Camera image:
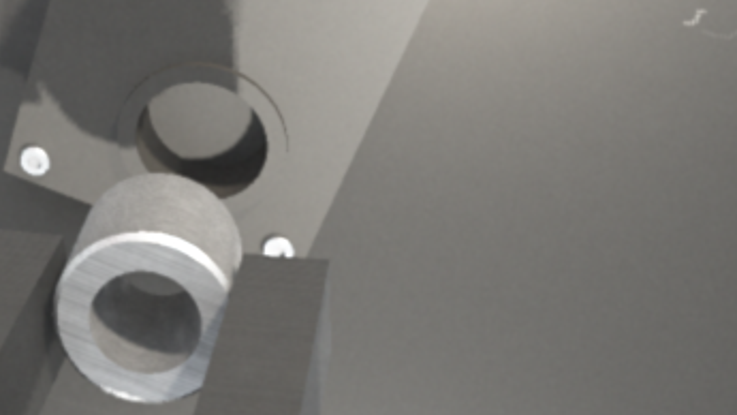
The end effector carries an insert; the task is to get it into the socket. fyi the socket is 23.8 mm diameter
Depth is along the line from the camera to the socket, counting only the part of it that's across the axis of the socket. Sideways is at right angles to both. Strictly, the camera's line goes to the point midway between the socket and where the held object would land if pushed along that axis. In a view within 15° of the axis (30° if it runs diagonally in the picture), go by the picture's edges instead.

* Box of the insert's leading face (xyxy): [81, 173, 241, 323]
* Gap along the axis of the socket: 37.7 mm
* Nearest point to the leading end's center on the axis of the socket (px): (163, 272)

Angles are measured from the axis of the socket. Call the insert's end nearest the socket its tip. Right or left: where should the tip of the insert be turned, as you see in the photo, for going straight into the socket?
right
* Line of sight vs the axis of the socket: 31 degrees
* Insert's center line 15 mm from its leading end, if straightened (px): (141, 317)

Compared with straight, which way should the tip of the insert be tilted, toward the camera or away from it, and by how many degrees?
Toward the camera, 15°

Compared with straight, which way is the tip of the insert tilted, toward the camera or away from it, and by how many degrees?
Away from the camera, 15°
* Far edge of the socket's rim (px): (184, 197)
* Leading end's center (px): (160, 250)

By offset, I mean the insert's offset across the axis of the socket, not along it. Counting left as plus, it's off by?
1.3 mm

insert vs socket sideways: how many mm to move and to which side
1.3 mm, right
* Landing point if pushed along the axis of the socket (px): (199, 124)

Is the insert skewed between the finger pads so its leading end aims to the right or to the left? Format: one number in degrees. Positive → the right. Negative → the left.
-11

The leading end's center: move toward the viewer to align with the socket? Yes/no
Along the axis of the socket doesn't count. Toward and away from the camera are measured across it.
No

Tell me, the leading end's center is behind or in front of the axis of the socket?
In front
